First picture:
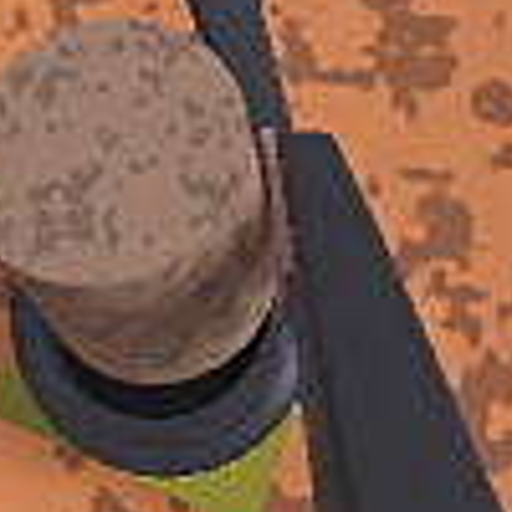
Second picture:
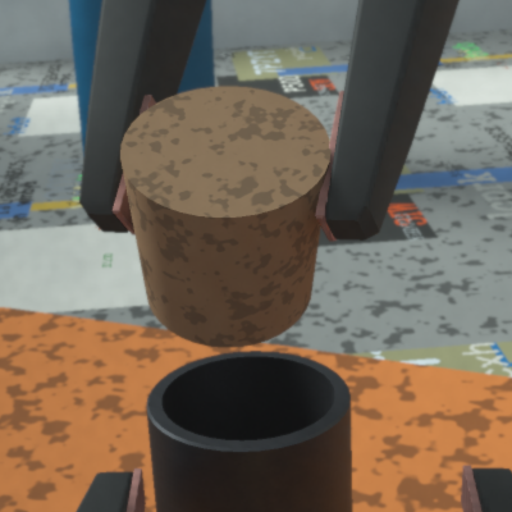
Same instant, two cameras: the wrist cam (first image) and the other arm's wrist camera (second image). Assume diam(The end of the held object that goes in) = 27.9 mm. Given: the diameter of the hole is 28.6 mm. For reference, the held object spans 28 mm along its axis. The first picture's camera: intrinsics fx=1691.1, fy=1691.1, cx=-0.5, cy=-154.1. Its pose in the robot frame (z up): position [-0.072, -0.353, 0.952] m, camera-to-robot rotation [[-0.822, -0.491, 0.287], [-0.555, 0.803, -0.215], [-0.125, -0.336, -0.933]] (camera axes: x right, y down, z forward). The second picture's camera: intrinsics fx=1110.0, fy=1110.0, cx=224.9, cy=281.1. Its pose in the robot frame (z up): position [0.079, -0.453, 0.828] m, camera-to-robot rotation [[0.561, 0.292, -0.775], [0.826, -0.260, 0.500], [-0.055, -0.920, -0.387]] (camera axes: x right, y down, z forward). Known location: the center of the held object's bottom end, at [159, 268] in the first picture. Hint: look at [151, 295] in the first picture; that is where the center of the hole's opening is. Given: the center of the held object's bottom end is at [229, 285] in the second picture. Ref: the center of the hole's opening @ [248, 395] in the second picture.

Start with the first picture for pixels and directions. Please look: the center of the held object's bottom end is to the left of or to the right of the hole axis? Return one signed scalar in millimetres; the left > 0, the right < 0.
-2
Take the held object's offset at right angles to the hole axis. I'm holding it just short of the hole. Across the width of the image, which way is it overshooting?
To the right.
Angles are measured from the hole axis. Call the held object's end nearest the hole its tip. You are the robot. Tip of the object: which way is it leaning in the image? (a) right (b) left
a
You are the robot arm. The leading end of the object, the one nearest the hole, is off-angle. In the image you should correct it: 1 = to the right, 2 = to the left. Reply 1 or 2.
2
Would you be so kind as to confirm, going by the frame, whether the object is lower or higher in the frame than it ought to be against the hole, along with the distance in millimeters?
Higher, 1 mm
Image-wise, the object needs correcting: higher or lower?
Lower
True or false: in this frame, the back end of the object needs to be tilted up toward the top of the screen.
False
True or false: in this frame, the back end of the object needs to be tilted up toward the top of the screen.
False
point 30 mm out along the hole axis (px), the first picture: [139, 269]
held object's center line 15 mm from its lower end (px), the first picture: [128, 204]
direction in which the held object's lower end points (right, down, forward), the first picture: [0.28, 0.62, 0.73]
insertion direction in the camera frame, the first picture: [0.12, 0.34, 0.93]
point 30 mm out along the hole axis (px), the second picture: [238, 224]
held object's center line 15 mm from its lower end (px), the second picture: [227, 214]
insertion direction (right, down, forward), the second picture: [0.06, 0.92, 0.39]
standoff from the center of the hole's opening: 20 mm
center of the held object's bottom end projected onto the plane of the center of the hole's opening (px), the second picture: [235, 397]
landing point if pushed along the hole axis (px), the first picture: [165, 285]
